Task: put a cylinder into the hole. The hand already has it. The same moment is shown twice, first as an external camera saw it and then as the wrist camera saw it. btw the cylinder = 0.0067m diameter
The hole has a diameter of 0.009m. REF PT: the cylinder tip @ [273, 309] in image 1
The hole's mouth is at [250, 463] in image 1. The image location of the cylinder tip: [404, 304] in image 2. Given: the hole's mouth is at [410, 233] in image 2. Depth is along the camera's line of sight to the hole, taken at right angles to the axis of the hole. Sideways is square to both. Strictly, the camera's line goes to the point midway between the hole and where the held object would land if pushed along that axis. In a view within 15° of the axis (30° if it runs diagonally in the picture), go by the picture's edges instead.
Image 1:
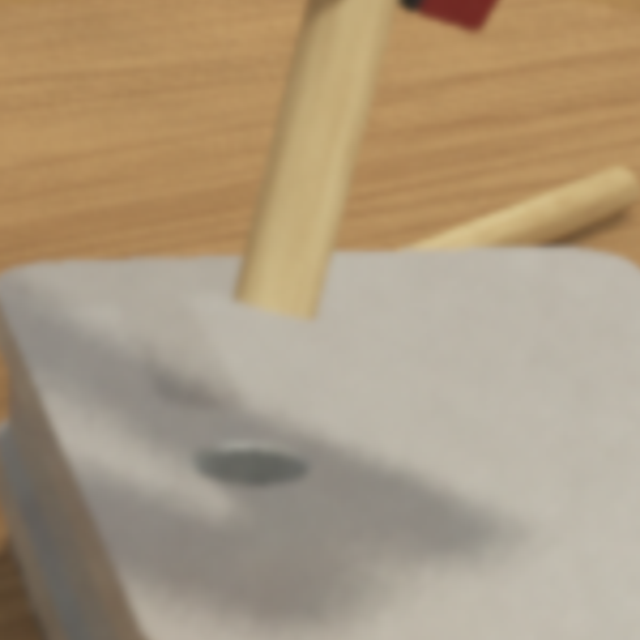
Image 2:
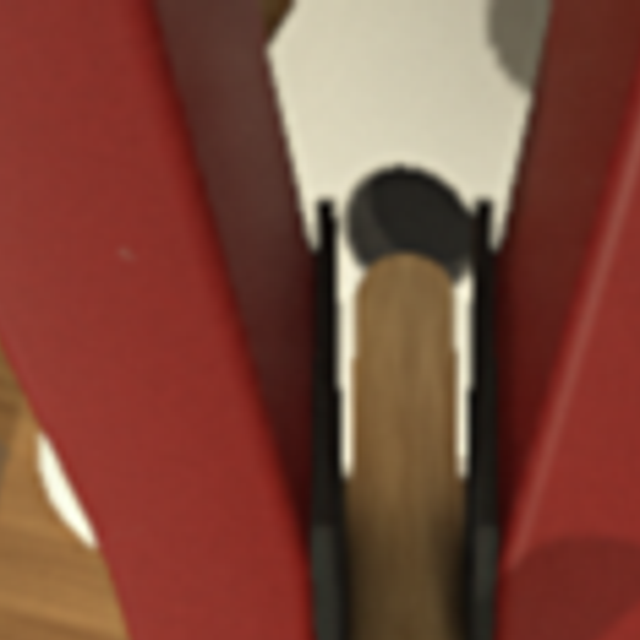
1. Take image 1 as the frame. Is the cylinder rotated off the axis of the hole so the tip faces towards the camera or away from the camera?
towards
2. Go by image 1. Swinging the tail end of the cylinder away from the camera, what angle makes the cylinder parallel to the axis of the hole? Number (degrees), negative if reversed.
-13
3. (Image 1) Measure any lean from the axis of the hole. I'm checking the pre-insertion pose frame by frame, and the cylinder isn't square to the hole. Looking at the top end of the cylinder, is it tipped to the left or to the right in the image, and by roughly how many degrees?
To the right, about 12°
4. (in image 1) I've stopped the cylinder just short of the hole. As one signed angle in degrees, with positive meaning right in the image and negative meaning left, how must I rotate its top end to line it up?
-12°
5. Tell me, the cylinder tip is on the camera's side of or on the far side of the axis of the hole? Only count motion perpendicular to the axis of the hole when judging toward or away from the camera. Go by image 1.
far side
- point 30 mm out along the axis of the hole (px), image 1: [266, 83]
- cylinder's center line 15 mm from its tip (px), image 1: [322, 119]
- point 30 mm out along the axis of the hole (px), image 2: [262, 465]
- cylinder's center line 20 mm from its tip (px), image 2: [404, 472]
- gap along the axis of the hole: 12 mm
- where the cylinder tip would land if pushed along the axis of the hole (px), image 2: [456, 220]
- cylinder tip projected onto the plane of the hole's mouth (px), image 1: [267, 449]
